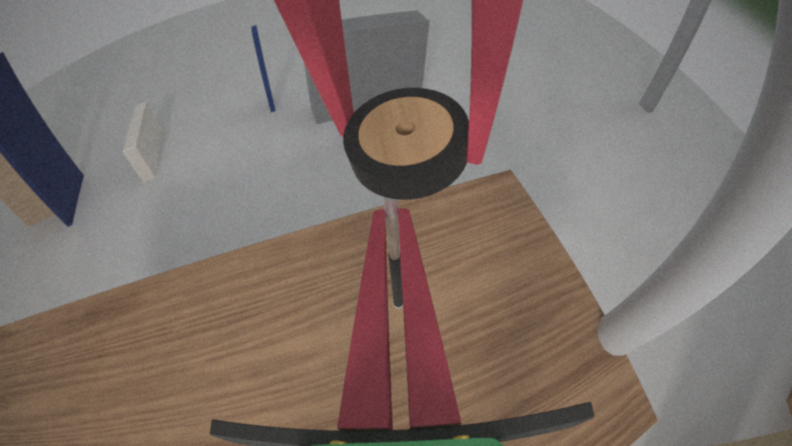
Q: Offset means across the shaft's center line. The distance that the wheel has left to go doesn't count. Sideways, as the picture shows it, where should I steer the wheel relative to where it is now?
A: Further left

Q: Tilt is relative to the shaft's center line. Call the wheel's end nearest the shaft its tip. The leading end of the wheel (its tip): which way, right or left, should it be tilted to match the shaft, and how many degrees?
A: Left, 7°

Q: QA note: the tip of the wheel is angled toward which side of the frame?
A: Right

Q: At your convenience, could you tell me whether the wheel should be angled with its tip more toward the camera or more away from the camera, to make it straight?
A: Toward

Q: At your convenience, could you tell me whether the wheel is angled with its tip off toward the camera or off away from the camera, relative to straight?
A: Away
